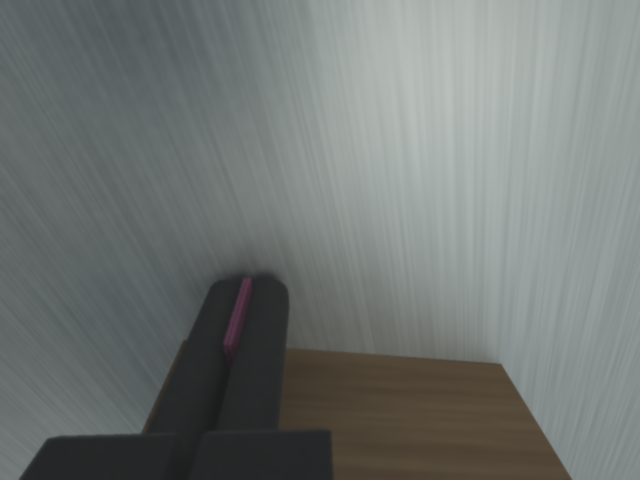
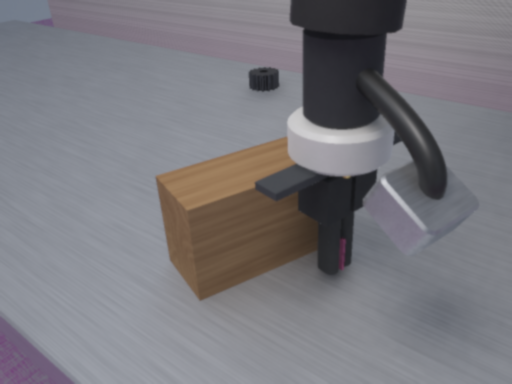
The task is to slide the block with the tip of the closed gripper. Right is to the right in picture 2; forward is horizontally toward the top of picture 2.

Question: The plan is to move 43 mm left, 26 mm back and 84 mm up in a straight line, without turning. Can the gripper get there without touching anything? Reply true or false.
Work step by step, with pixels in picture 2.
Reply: Path of the gripper's tip: (334, 264) to (274, 186)
Height above the table: 5 mm to 89 mm
Nothing is in the way.
Answer: true
